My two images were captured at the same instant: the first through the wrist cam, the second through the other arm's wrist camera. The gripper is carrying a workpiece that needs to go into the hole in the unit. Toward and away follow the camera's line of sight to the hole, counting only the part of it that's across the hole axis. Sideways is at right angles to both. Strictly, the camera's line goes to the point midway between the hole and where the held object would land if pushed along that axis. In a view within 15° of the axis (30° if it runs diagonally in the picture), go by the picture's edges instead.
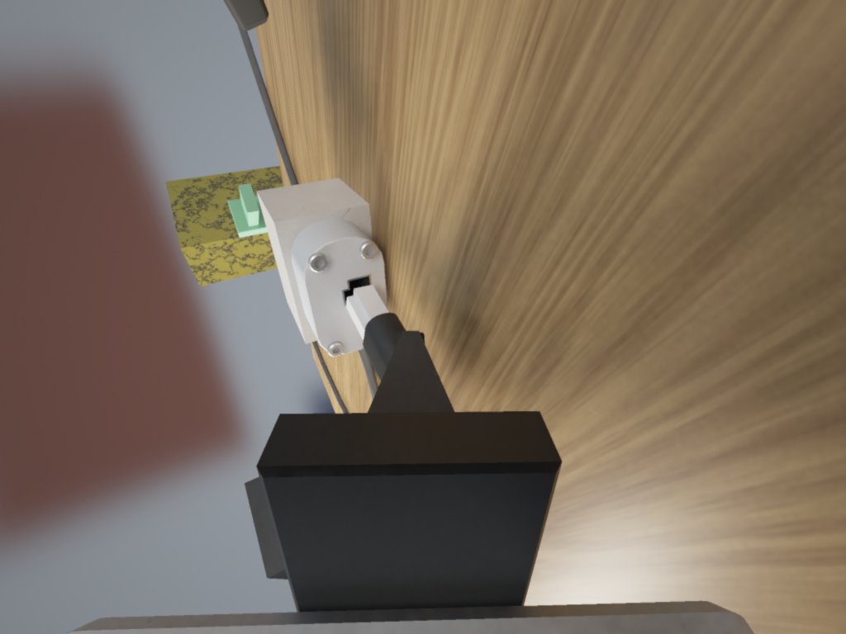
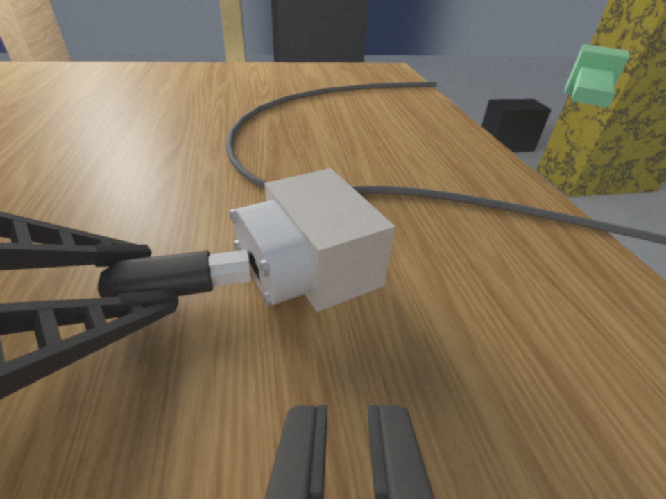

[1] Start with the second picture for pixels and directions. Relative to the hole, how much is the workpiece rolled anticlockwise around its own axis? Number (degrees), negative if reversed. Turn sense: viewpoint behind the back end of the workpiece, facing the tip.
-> -6
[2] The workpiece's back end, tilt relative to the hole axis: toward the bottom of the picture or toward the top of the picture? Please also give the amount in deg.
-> up, 10 degrees
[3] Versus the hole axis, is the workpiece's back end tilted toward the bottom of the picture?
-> no
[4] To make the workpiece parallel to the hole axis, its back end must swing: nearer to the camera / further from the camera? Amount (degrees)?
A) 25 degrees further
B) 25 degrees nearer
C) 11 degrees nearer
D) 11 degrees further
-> C
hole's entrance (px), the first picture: [360, 293]
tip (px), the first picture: [361, 298]
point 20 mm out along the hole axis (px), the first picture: [384, 325]
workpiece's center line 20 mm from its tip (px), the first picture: [385, 342]
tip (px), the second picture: [249, 265]
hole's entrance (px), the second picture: [254, 266]
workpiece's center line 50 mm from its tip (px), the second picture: [115, 282]
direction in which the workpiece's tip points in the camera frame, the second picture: [0.97, -0.12, 0.21]
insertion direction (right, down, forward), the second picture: [0.87, -0.28, 0.40]
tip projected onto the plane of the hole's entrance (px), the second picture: [253, 264]
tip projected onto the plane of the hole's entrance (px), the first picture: [359, 295]
